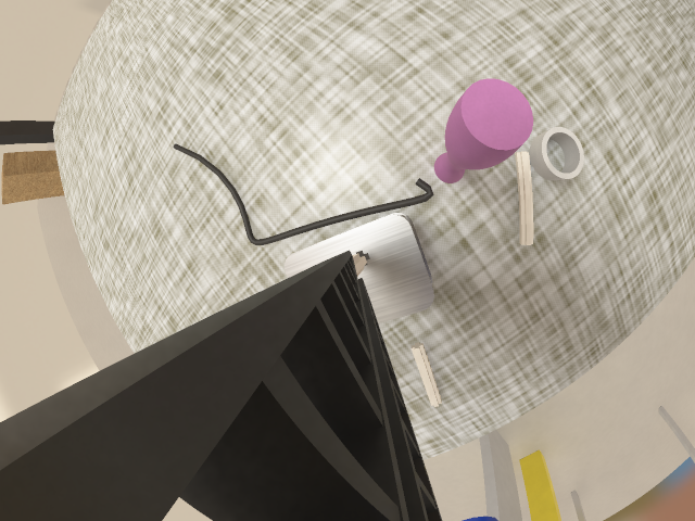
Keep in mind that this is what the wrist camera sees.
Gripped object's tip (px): (358, 261)
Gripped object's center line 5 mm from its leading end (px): (356, 263)
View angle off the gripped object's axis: 18°
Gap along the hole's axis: 9 mm
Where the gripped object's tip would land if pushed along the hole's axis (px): (361, 258)
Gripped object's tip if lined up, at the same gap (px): (358, 261)
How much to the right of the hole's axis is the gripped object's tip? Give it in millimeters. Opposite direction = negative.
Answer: 0
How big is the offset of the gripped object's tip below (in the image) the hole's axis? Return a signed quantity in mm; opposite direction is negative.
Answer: 0
